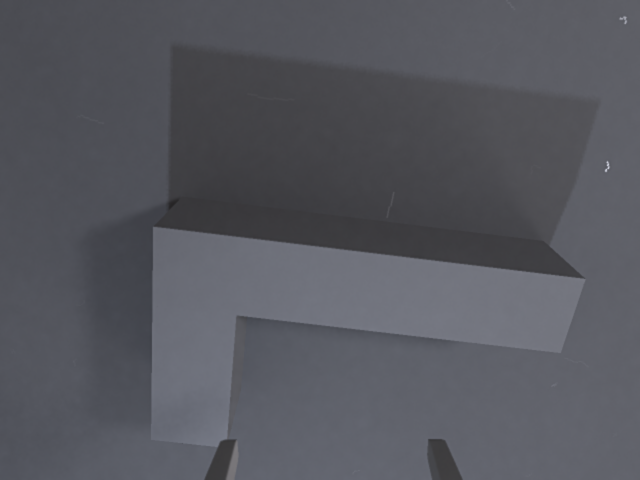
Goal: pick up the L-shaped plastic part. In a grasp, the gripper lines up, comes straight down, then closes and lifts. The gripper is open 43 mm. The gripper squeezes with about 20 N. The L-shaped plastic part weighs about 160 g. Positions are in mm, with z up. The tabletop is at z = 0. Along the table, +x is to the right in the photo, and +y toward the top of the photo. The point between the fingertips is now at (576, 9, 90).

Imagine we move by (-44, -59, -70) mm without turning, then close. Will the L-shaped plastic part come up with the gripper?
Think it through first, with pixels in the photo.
Open fingertips: (165, 435) and (273, 434)
Their height above the table: 20 mm
Way in: clear.
Between the pads: nothing. They close 4 mm to the side of it.
Answer: No
